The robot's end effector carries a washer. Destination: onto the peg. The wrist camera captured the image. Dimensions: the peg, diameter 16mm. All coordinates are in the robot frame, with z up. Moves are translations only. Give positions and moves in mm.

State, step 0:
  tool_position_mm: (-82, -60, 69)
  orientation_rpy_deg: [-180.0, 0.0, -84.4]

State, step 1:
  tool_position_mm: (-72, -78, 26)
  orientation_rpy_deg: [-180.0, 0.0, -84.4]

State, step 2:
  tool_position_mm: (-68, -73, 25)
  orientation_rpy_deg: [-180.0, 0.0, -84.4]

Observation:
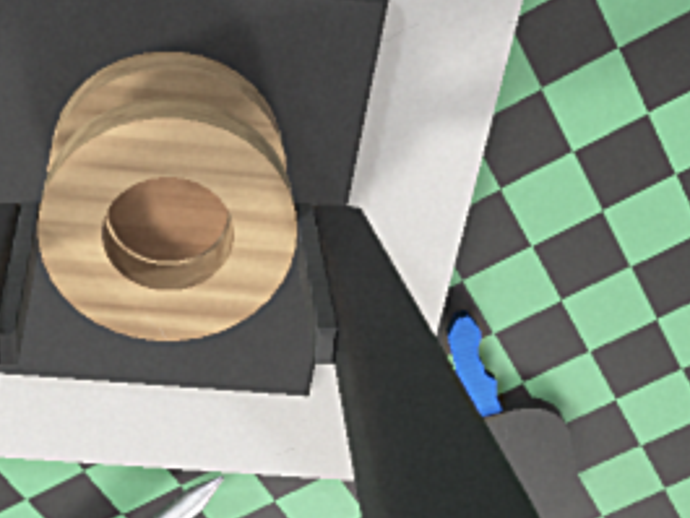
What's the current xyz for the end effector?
(-68, -73, 25)
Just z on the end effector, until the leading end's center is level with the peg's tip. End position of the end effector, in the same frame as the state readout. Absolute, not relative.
(-68, -73, 25)
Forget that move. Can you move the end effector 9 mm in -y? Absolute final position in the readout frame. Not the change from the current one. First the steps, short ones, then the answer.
Now at (-68, -73, 25)
Move by (0, -9, 0)
x: -68 + 0 = -68
y: -73 - 9 = -82
z: 25 + 0 = 25
Final answer: (-68, -82, 25)
